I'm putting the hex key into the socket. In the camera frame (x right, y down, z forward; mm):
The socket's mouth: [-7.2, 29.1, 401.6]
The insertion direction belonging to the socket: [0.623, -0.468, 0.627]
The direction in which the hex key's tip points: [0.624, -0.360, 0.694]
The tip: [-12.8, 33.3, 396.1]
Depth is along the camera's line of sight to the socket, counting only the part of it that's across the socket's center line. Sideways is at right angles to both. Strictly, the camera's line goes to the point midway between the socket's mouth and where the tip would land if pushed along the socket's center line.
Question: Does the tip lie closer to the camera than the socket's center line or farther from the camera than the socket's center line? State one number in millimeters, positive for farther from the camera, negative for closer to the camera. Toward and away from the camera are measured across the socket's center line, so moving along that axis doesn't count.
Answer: 0.0
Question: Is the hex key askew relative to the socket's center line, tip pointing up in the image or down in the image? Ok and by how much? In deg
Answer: 4.7° down
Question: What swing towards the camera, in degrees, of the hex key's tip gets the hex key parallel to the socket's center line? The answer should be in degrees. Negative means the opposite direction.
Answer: 5.6
